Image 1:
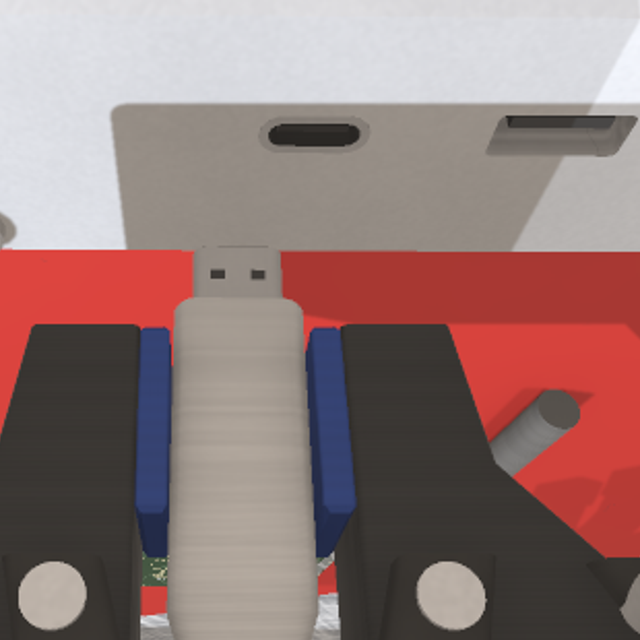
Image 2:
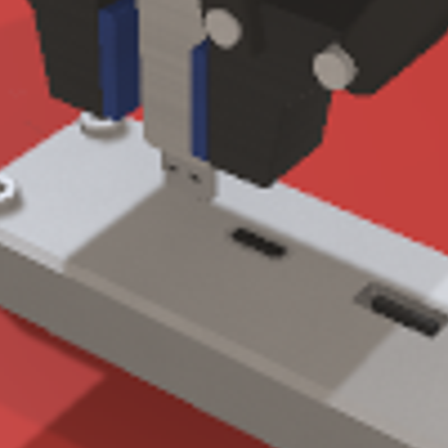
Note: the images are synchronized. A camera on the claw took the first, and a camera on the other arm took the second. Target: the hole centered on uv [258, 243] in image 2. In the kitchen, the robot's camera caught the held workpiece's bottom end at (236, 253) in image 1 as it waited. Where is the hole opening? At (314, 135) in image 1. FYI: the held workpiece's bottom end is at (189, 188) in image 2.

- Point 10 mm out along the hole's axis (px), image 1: (321, 219)
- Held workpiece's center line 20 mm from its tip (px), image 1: (239, 446)
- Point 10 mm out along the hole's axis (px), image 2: (259, 184)
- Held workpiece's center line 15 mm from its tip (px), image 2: (187, 94)
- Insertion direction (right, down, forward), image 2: [-0.06, 0.82, 0.57]
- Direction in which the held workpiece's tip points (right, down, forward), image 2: [-0.05, 0.82, 0.56]
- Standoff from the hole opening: 9.5 mm
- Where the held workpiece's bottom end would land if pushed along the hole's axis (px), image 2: (190, 244)
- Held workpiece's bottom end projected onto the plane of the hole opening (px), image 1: (234, 176)
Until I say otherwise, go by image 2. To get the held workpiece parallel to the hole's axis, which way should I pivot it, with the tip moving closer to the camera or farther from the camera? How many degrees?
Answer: 0°
